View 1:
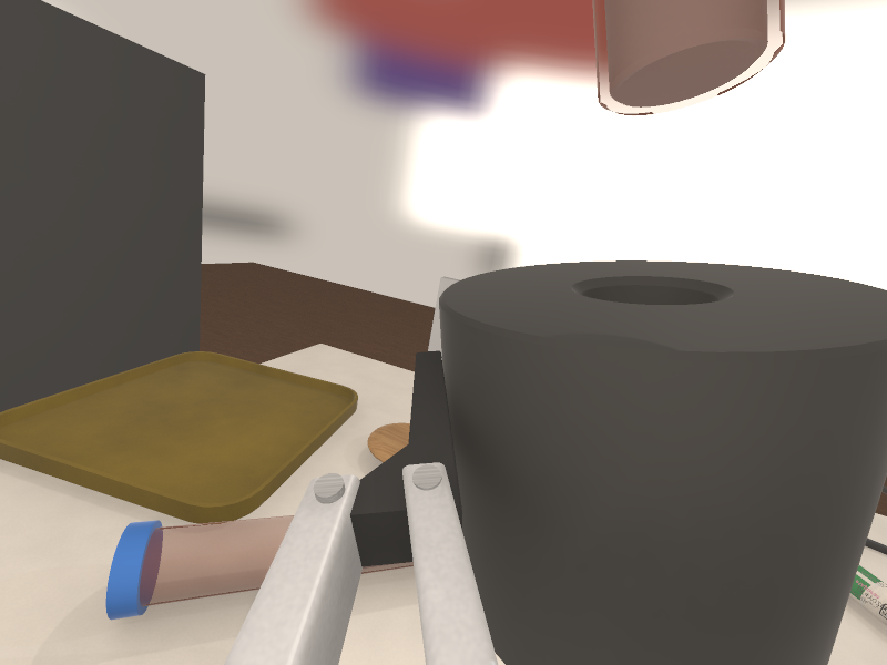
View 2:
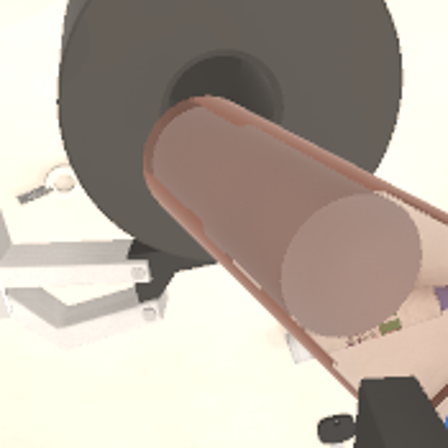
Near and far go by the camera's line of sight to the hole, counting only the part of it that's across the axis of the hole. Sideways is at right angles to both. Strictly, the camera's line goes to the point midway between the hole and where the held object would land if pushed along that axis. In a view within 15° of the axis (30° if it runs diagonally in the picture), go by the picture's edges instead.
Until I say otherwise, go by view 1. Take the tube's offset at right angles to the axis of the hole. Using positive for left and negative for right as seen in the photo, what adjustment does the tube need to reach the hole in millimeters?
+3 mm

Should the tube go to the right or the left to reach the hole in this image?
The left

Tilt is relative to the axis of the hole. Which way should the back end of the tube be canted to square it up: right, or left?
It should be canted right.

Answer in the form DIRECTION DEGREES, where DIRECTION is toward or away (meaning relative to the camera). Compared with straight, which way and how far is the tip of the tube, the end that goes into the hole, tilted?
toward 10

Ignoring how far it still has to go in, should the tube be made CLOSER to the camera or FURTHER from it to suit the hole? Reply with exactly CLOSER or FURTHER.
FURTHER
